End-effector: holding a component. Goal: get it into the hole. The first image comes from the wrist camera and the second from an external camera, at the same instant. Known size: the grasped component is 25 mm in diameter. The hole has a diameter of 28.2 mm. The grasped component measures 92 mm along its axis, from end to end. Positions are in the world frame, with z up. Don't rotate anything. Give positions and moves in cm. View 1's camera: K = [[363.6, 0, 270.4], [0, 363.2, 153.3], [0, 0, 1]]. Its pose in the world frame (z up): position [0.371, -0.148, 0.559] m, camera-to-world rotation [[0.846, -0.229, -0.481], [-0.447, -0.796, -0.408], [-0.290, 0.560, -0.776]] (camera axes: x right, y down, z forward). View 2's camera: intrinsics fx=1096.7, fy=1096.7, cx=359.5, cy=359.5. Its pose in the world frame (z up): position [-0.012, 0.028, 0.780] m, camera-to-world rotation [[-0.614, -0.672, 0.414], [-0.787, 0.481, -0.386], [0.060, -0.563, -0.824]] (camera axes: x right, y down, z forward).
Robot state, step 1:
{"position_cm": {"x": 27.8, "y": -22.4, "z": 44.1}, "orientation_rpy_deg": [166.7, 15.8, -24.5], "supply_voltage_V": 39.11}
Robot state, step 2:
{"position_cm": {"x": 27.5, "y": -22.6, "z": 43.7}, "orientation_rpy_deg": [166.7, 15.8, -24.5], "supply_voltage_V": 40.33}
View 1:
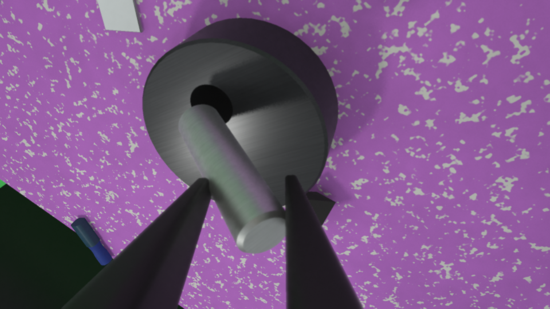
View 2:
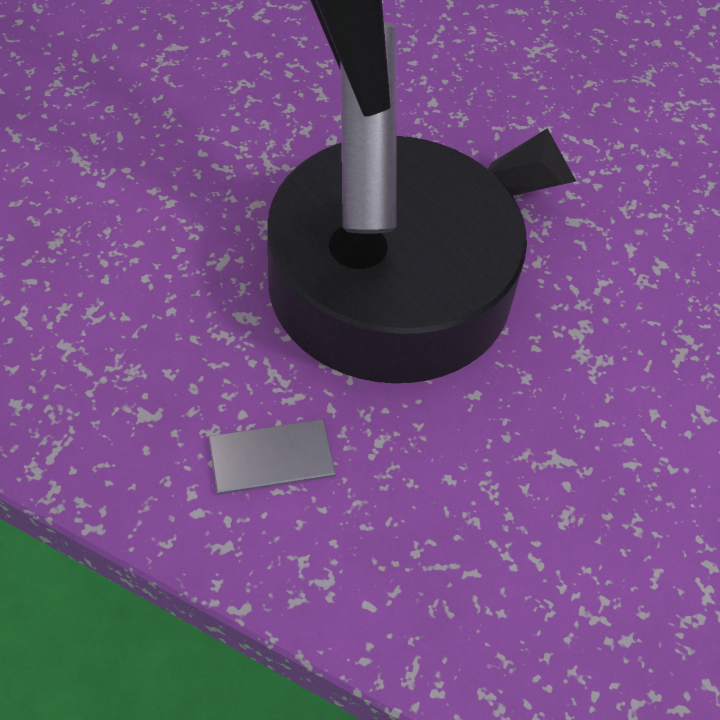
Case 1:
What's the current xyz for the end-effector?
{"x": 27.5, "y": -22.6, "z": 43.7}

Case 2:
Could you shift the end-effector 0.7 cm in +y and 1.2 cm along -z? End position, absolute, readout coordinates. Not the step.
{"x": 27.5, "y": -21.9, "z": 42.5}

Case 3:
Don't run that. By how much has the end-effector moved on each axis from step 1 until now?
{"x": -0.3, "y": -0.2, "z": -0.4}
